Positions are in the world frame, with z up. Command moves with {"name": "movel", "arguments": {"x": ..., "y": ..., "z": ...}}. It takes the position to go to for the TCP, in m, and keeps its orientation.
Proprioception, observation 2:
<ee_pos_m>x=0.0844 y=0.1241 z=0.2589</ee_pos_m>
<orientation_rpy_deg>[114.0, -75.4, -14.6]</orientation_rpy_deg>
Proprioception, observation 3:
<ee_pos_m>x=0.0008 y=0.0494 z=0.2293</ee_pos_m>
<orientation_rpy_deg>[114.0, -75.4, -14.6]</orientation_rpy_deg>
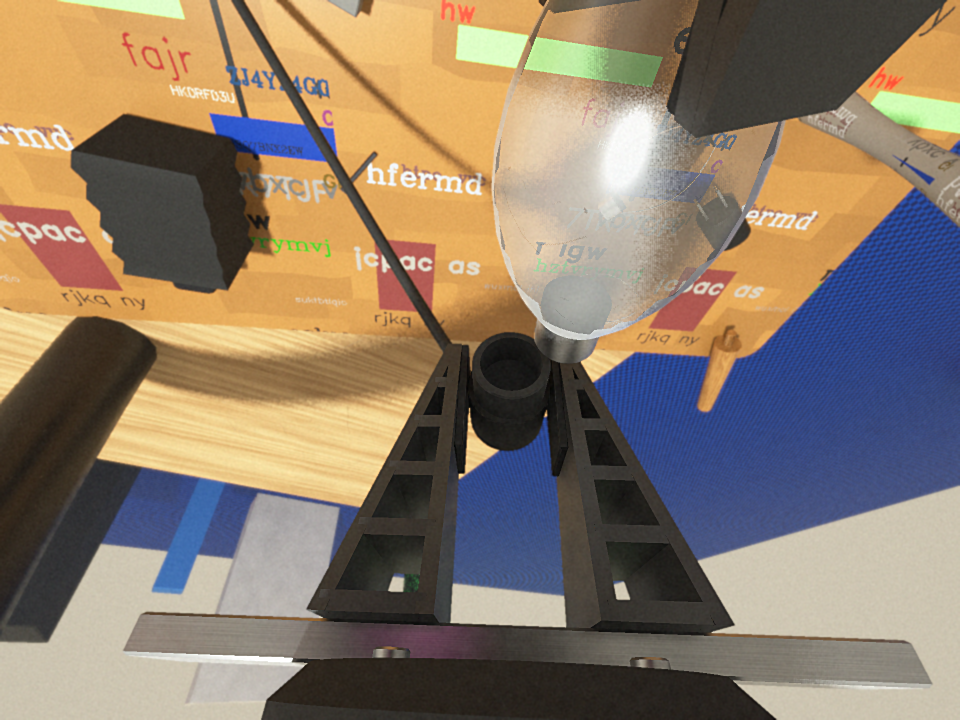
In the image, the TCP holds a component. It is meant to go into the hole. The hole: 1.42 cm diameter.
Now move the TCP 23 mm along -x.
{"name": "movel", "arguments": {"x": -0.0222, "y": 0.0494, "z": 0.2293}}
